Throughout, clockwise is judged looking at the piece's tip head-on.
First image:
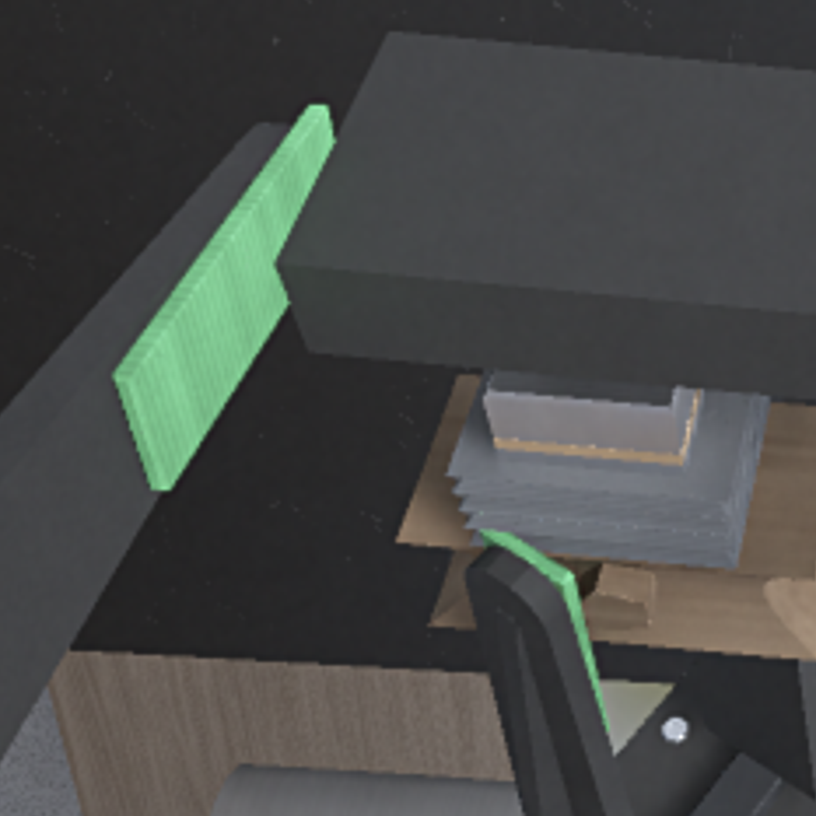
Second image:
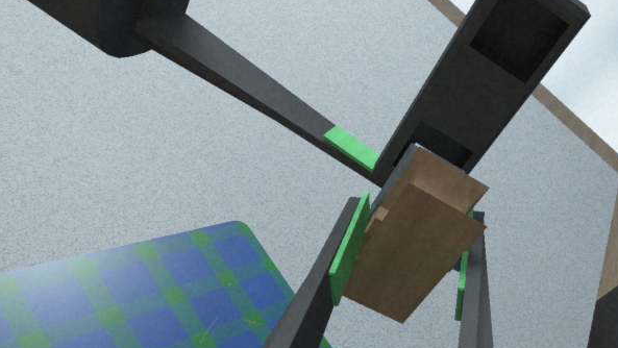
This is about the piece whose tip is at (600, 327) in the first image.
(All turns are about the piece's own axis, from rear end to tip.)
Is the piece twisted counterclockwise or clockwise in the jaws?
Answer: Counterclockwise
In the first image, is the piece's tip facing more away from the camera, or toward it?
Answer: Toward
